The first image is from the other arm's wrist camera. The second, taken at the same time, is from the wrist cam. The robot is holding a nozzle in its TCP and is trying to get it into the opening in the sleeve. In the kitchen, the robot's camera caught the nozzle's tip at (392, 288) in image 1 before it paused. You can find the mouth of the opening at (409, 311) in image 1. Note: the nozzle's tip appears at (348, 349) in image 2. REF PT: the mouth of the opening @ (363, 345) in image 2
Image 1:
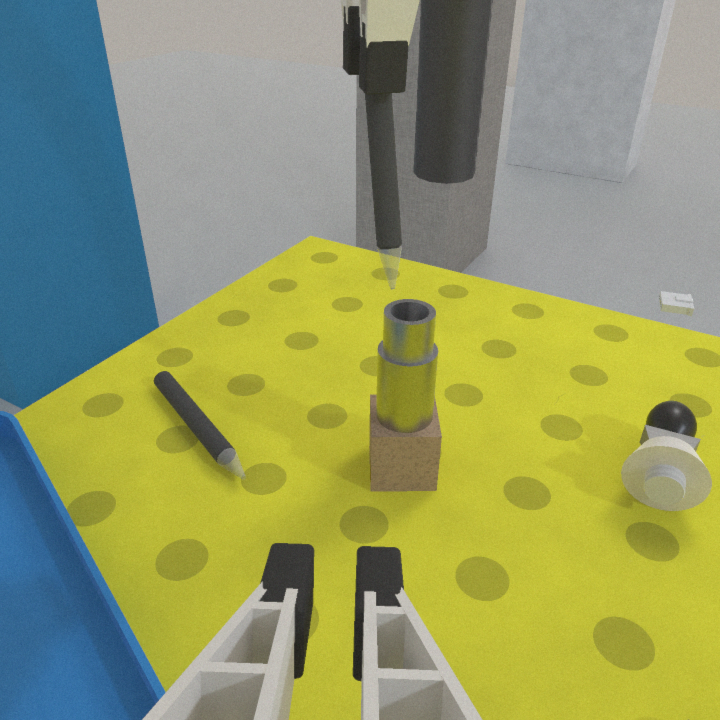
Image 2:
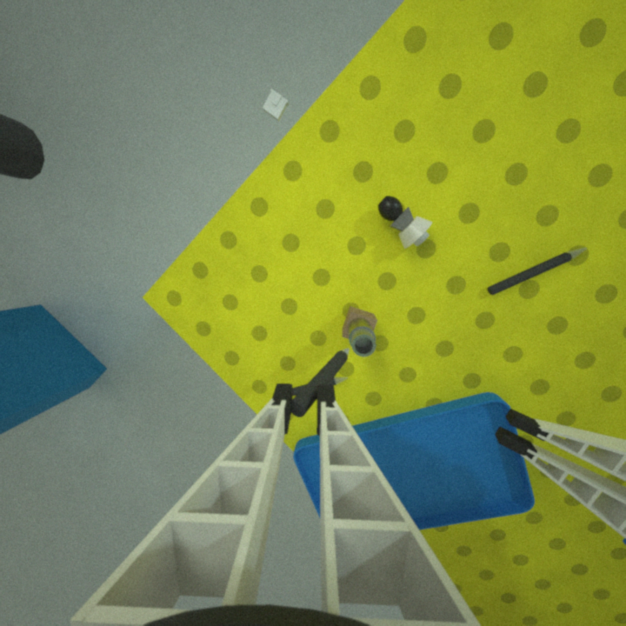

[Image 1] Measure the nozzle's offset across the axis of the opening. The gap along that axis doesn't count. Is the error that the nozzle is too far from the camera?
Yes
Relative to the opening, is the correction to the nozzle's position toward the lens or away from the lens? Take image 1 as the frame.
Toward the lens
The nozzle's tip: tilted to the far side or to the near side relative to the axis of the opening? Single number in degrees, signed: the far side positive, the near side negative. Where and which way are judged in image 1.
-16.7
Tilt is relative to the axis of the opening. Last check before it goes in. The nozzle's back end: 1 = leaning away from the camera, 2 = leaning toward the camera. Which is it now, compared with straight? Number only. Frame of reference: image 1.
1
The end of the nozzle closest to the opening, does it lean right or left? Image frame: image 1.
It leans right.
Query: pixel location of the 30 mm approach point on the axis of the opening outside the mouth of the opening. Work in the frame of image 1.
(413, 237)
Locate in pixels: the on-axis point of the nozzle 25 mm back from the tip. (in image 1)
(387, 223)
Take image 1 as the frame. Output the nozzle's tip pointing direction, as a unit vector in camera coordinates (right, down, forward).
[0.09, 0.96, 0.28]
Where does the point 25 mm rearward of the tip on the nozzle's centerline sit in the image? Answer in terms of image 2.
(338, 360)
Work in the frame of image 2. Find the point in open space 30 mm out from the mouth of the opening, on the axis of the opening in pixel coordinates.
(367, 360)
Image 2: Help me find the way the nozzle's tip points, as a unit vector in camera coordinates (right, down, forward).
[0.41, -0.20, 0.89]
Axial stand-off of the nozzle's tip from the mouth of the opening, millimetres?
3.5 mm
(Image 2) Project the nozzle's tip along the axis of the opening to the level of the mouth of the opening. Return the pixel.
(347, 347)
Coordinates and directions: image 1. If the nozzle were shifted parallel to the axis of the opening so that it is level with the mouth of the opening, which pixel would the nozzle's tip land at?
(392, 296)
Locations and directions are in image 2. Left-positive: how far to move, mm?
-13.2 mm
